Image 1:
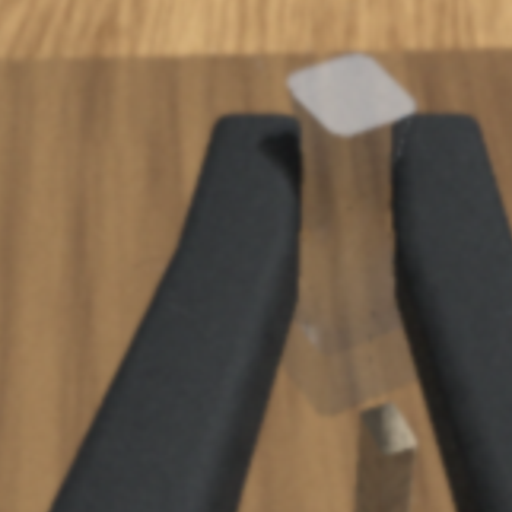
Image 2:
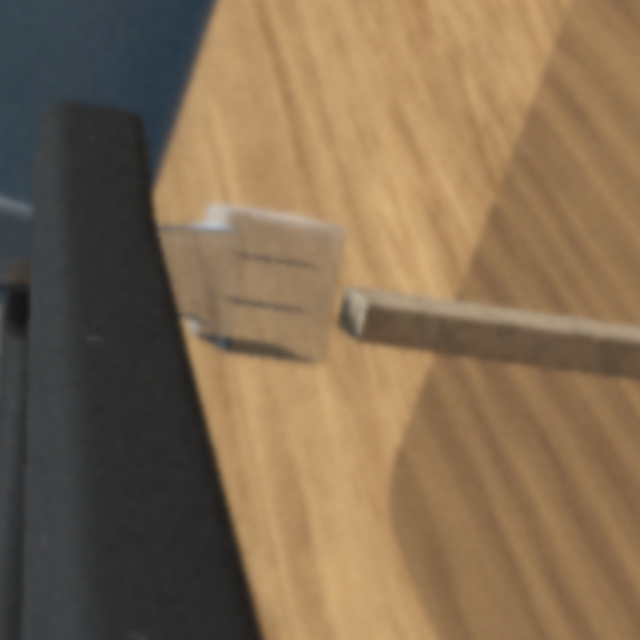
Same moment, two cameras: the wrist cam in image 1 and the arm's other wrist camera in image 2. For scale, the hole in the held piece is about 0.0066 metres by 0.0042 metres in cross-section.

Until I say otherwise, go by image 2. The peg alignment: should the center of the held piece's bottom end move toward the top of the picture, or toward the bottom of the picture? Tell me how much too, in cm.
Down, 0.17 cm
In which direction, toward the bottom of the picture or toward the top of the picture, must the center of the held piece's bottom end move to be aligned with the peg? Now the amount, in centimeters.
Down, 0.17 cm
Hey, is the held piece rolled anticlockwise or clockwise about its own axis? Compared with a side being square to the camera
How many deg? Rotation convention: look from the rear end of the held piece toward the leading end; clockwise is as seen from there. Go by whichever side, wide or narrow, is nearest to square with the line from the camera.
Clockwise, 4 degrees
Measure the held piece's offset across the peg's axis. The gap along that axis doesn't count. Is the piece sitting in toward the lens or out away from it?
out
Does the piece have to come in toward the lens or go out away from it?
in
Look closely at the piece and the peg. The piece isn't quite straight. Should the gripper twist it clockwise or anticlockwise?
clockwise
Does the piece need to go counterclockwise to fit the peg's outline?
No
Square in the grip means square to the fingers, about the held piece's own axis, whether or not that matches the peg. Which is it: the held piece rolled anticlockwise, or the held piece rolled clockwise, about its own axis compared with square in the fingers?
Anticlockwise
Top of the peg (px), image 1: (388, 427)
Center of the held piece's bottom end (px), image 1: (338, 352)
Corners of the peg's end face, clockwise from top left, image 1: (357, 411), (392, 401), (418, 444), (383, 455)
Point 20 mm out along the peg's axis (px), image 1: (399, 278)
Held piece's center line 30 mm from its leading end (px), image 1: (349, 120)
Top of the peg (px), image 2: (351, 313)
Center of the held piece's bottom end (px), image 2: (310, 288)
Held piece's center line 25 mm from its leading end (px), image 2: (43, 250)
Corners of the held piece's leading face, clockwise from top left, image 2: (296, 215), (349, 228), (326, 367), (275, 343)
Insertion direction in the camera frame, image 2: [0.97, 0.14, 0.21]
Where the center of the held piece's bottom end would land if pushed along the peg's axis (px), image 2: (312, 288)
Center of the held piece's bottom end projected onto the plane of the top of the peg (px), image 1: (338, 353)
